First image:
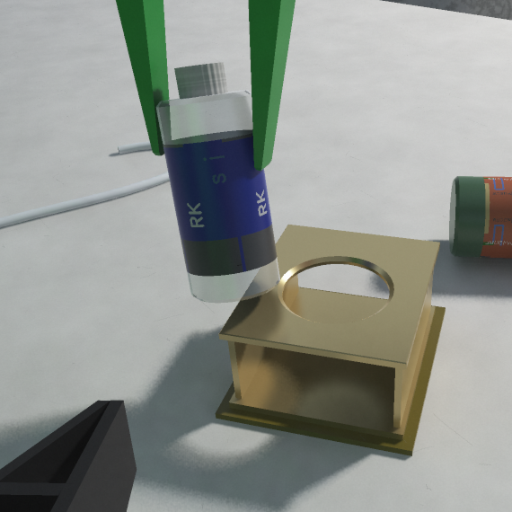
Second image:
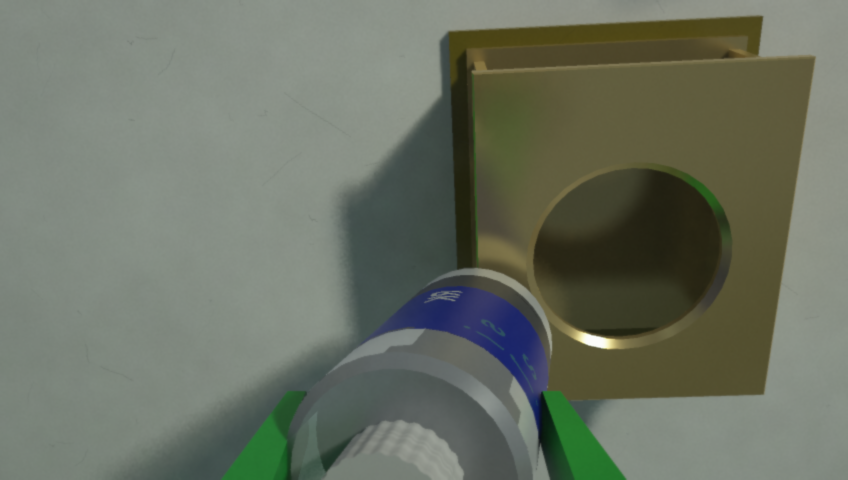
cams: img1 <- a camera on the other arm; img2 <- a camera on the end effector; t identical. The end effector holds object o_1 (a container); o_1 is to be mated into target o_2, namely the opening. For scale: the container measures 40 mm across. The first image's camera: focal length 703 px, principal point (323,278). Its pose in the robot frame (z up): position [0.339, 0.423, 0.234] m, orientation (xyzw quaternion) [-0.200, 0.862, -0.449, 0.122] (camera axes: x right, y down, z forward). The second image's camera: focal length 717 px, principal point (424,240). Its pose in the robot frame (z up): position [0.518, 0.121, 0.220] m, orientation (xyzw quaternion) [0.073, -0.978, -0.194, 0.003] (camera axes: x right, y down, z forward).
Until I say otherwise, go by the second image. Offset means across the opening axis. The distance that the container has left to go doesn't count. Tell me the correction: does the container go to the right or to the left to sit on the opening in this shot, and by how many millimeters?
To the right, 44 millimeters
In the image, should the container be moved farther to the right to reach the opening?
Yes
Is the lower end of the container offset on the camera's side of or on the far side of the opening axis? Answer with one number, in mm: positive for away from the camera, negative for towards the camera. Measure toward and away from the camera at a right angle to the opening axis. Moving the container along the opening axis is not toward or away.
+7
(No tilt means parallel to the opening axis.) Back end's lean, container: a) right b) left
b
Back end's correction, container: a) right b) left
a
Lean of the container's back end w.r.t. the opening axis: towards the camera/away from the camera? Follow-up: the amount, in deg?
18 degrees towards
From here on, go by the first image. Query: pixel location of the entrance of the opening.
(335,287)
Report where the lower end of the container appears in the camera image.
(236,289)
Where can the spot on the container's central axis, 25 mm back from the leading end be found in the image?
(227,234)
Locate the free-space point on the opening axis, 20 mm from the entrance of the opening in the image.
(334,250)
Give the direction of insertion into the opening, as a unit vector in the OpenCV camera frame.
[0.03, 0.82, 0.57]
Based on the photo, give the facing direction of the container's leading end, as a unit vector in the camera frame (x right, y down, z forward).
[0.12, 0.95, 0.29]
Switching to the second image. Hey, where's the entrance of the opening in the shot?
(628,260)
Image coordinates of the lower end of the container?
(476,340)
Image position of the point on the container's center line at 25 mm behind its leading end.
(461,368)
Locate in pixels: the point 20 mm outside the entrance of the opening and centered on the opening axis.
(648,294)
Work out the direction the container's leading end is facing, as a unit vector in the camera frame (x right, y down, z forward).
[0.21, -0.12, 0.97]
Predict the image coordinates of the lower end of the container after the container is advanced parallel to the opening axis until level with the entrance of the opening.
(475,330)
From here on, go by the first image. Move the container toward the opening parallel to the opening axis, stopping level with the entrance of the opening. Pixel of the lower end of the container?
(237,299)
